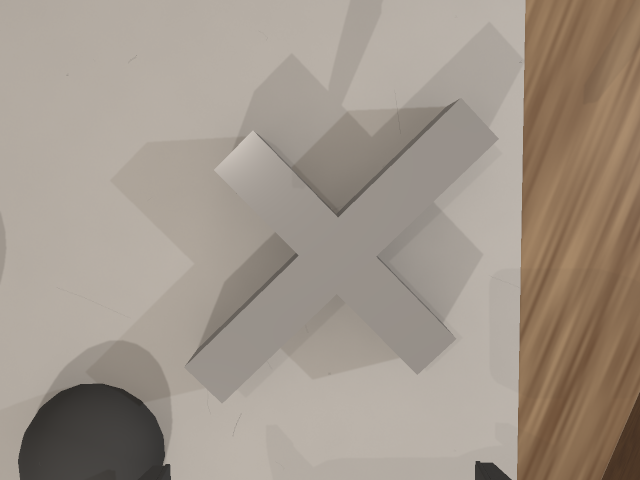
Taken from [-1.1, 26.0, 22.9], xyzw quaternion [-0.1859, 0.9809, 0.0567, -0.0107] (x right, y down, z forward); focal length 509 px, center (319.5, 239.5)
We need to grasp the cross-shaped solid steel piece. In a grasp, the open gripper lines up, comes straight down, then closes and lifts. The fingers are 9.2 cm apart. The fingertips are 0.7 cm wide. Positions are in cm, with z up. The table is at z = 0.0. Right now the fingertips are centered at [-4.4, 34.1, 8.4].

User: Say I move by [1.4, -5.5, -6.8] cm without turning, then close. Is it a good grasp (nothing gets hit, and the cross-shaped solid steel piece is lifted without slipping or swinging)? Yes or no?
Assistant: Yes

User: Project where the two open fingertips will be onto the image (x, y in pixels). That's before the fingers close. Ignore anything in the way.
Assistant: [230, 256] and [448, 254]

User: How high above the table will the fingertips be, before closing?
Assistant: 1.6 cm

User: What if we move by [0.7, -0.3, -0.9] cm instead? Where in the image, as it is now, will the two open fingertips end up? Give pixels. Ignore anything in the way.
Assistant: [161, 444] and [449, 441]

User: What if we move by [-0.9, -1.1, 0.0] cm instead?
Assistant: [212, 453] and [517, 450]
